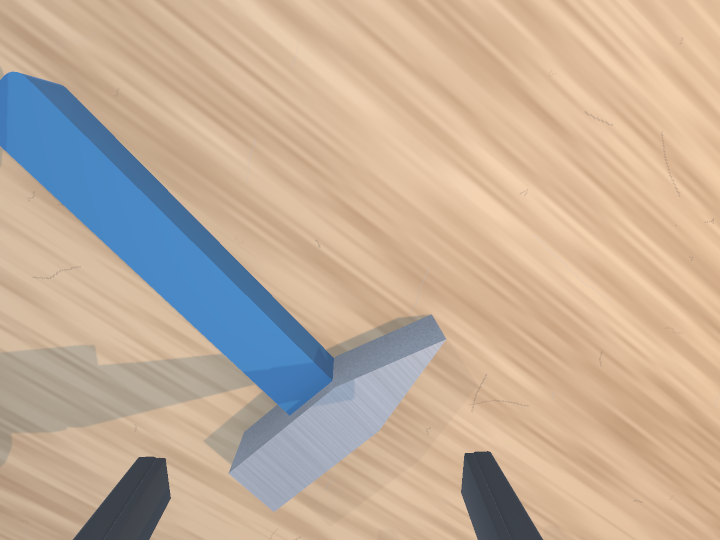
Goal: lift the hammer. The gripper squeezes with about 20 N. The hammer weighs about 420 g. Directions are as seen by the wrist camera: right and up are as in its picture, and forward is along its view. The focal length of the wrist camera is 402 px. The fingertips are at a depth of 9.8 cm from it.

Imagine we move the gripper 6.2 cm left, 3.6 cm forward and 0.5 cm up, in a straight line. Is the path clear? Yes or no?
Yes
